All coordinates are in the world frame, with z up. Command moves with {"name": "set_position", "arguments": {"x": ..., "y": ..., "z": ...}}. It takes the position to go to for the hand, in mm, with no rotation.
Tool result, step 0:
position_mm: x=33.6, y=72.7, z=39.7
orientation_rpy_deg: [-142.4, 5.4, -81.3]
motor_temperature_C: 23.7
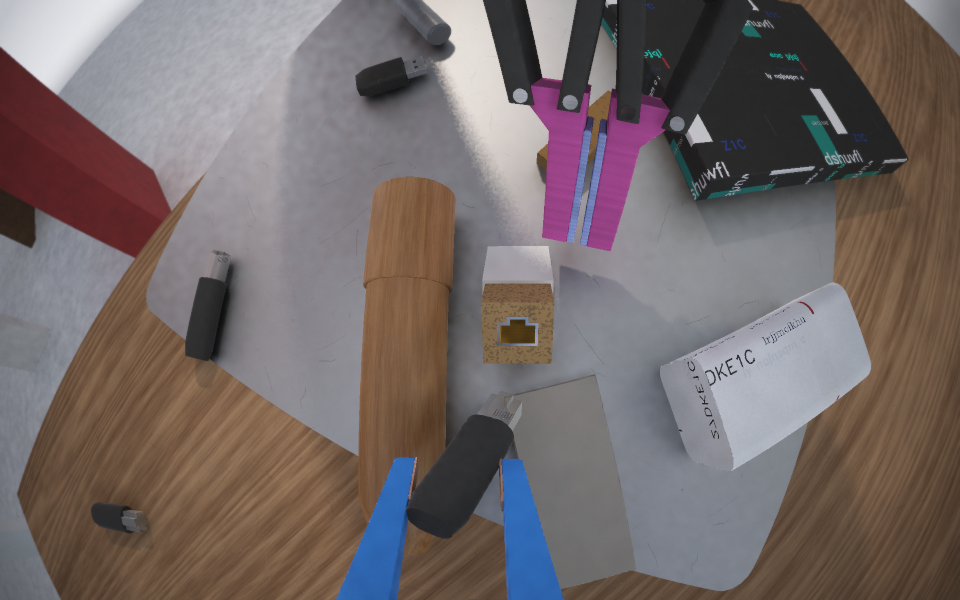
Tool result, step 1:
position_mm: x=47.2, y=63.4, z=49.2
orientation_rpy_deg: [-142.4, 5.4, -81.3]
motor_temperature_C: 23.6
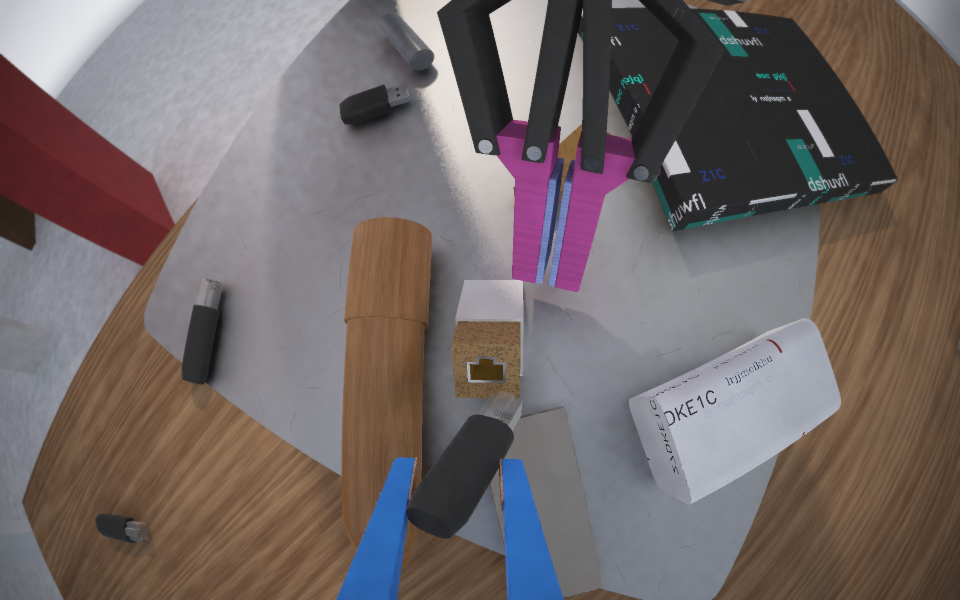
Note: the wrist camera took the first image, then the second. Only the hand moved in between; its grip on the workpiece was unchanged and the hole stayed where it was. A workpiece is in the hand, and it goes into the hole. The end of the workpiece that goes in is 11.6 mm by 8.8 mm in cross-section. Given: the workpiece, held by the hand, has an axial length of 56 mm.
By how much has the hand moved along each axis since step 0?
x=13.6, y=-9.3, z=9.5
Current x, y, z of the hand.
x=47.2, y=63.4, z=49.2
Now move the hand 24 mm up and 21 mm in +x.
{"name": "set_position", "arguments": {"x": 68.2, "y": 63.4, "z": 73.2}}
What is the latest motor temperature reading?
23.6 C
